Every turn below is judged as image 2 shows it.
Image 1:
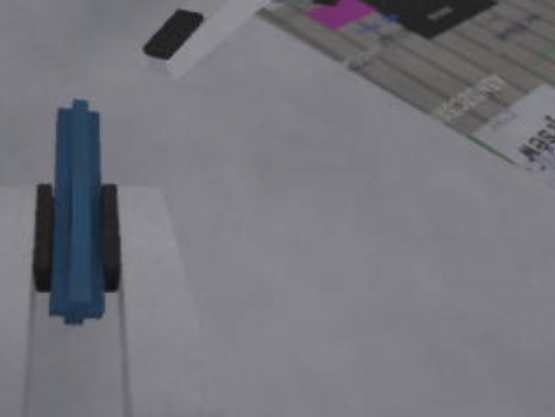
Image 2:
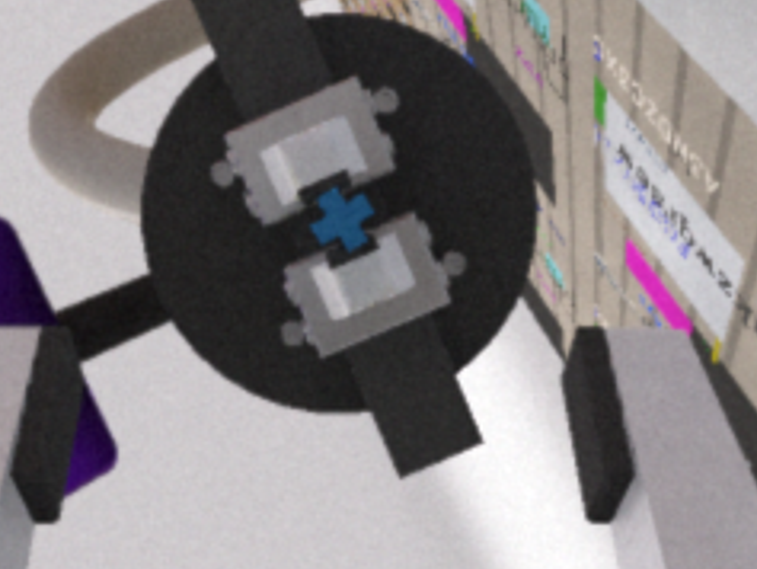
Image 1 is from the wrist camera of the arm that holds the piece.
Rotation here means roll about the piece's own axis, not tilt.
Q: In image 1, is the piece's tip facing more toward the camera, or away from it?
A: away
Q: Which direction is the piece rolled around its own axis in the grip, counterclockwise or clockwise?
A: counterclockwise
